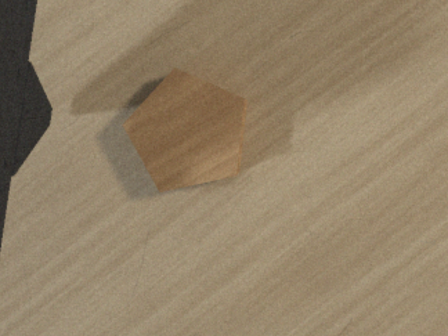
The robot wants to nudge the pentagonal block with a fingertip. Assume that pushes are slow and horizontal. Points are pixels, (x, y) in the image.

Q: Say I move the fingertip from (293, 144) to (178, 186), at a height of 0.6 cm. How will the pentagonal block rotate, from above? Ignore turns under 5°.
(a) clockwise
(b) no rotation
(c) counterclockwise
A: a
